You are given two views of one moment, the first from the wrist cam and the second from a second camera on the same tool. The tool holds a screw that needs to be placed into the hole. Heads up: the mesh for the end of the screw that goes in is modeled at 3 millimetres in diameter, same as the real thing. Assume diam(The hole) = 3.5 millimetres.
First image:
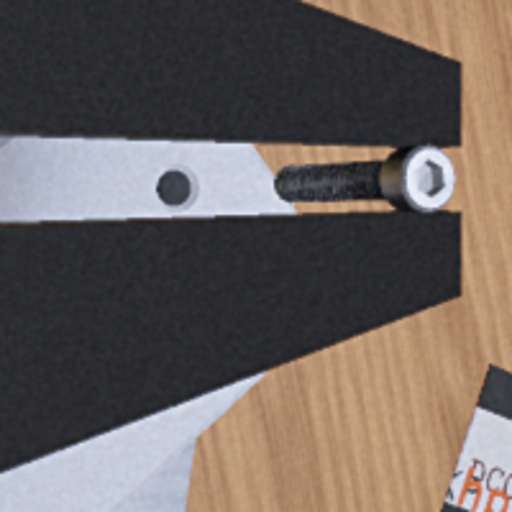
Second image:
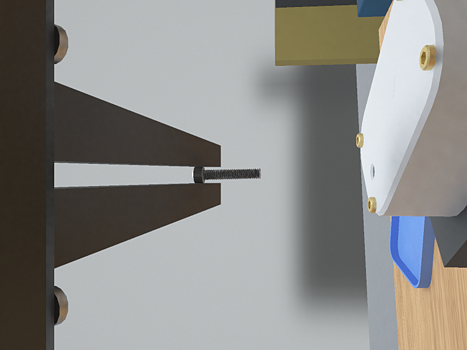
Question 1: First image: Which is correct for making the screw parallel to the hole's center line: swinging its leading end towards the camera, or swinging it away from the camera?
Away

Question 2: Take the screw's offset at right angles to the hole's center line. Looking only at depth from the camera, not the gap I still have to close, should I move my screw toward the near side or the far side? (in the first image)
Toward the far side.

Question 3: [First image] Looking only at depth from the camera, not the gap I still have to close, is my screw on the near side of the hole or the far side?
It's on the near side.

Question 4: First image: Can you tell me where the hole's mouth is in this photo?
(176, 188)

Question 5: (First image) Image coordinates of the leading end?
(289, 184)

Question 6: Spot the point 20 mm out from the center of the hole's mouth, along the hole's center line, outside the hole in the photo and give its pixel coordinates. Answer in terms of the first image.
(272, 189)

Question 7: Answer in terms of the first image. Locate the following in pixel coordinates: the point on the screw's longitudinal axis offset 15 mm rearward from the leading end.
(399, 179)

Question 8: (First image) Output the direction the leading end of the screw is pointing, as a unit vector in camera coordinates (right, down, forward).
[-0.63, 0.02, 0.78]

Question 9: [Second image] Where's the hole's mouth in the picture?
(372, 171)

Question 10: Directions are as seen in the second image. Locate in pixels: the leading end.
(260, 173)

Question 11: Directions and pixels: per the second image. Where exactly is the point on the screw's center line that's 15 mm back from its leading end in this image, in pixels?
(206, 174)

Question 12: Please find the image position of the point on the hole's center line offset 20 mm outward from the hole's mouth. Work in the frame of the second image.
(299, 171)

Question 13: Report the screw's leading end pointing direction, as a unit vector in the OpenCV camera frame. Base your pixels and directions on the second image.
[0.99, -0.02, -0.15]

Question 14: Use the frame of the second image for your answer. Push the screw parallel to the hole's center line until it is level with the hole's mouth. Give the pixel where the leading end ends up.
(376, 173)

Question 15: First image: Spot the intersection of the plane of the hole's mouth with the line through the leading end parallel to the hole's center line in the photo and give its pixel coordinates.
(136, 183)
